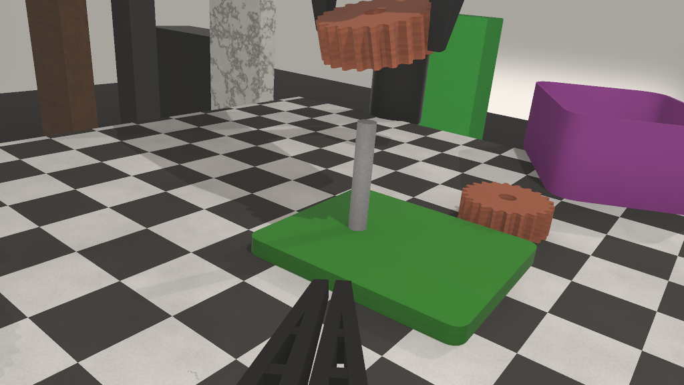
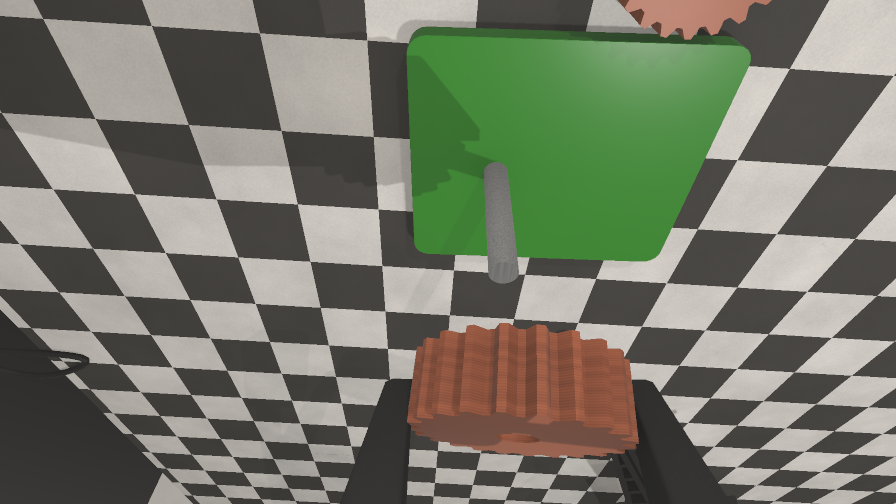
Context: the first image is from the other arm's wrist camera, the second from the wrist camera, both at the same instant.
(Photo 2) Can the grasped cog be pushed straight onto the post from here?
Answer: Not yet. Tilt the grasped cog's back end 6° right and 14° towards the camera, pivoting on its leading end. Shift the grasped cog 2.0 mm left and 0.9 mm away from the camera. Then guide it straight on.
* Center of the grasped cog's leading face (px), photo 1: (378, 51)
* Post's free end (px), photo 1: (367, 121)
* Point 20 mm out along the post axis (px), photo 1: (371, 80)
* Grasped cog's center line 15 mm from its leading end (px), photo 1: (375, 18)
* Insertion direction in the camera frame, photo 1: [-0.07, 0.93, 0.36]
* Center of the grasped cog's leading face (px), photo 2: (518, 363)
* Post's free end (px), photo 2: (503, 273)
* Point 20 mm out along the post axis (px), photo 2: (507, 324)
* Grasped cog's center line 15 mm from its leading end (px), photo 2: (517, 424)
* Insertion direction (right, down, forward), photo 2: [0.03, -0.69, 0.73]
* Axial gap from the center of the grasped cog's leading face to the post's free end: 33.6 mm
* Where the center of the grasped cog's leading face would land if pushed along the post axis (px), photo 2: (509, 270)
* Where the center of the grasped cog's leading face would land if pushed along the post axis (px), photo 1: (371, 122)
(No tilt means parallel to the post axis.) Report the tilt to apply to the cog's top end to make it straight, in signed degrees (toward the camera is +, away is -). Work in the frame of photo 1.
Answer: -11°
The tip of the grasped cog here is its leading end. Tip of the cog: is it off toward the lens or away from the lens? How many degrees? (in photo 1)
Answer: Away from the lens, 11°
